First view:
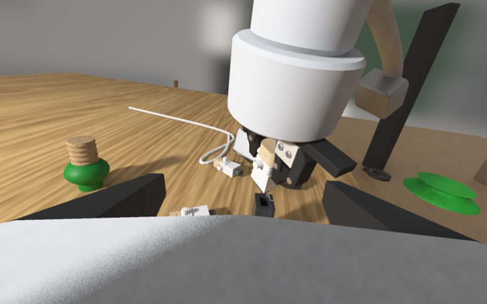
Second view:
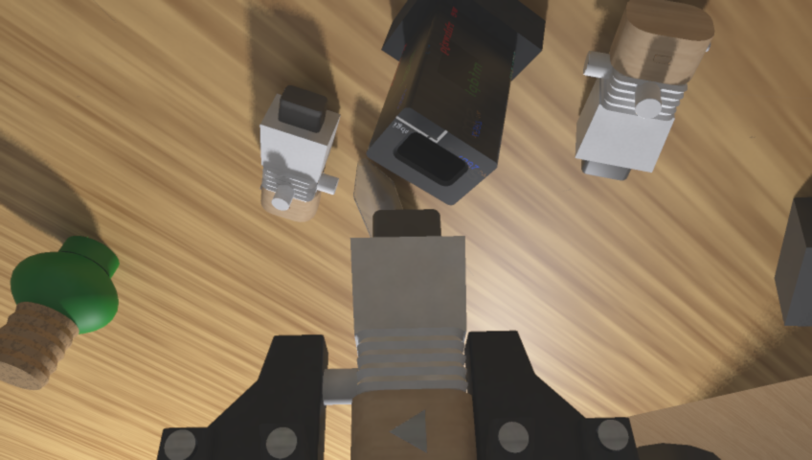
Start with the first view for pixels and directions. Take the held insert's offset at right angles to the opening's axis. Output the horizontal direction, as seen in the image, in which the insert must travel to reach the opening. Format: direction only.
right

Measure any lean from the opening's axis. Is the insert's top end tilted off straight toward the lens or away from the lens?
Toward the lens, 15 degrees.

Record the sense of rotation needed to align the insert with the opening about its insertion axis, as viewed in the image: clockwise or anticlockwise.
clockwise

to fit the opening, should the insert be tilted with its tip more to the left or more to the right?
right
